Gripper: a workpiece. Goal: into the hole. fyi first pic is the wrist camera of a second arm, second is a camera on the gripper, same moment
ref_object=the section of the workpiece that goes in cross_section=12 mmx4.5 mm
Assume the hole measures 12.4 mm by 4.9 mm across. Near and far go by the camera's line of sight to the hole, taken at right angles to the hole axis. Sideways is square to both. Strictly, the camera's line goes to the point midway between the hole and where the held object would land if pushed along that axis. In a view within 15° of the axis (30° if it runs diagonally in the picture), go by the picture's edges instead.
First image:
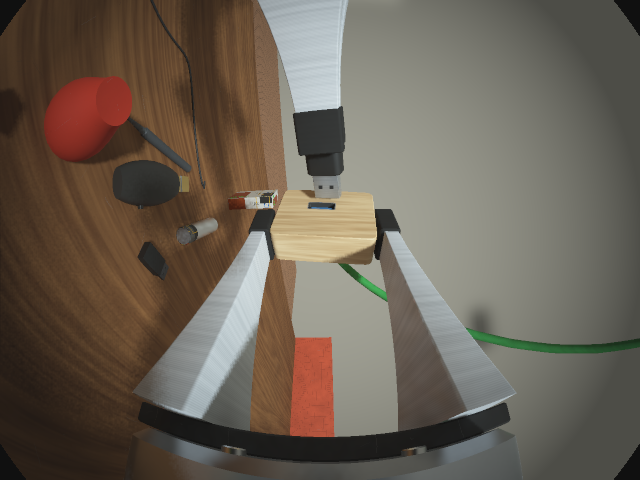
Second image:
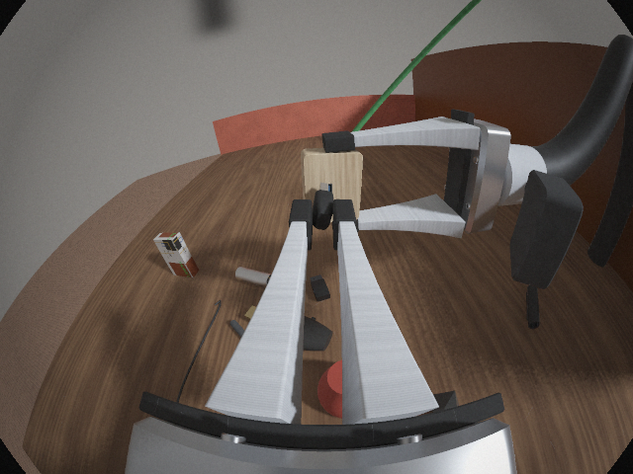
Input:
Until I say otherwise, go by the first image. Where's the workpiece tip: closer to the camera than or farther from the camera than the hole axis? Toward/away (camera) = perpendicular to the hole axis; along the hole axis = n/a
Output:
Farther
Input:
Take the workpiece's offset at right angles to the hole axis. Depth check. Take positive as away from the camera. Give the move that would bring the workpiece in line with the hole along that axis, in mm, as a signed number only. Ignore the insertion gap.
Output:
-3
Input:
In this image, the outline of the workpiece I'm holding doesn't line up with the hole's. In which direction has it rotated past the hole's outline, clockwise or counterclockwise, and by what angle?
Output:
Clockwise, 11°.
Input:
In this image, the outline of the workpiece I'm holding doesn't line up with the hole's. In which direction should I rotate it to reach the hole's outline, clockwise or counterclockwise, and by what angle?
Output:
Counterclockwise, 11°.
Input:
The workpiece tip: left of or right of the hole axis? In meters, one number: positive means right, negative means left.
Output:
0.003
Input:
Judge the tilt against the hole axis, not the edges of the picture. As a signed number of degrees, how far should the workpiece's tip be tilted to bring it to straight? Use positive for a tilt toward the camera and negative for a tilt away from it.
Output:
-10°
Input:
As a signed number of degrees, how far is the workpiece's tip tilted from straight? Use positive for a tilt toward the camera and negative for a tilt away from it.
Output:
+10°
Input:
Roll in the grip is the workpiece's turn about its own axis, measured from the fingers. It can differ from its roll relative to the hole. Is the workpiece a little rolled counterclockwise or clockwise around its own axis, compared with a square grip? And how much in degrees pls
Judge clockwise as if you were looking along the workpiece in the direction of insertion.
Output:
Clockwise, 11°
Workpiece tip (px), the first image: [328, 196]
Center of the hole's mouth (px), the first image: [321, 205]
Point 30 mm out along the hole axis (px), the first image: [320, 146]
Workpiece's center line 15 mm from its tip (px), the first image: [325, 166]
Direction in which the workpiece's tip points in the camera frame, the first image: [0.11, 0.82, 0.56]
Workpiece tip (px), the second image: [322, 191]
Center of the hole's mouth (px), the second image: [327, 193]
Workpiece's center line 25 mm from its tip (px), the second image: [322, 216]
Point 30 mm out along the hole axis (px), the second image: [339, 217]
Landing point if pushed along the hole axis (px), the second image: [321, 189]
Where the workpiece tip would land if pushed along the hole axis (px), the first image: [328, 201]
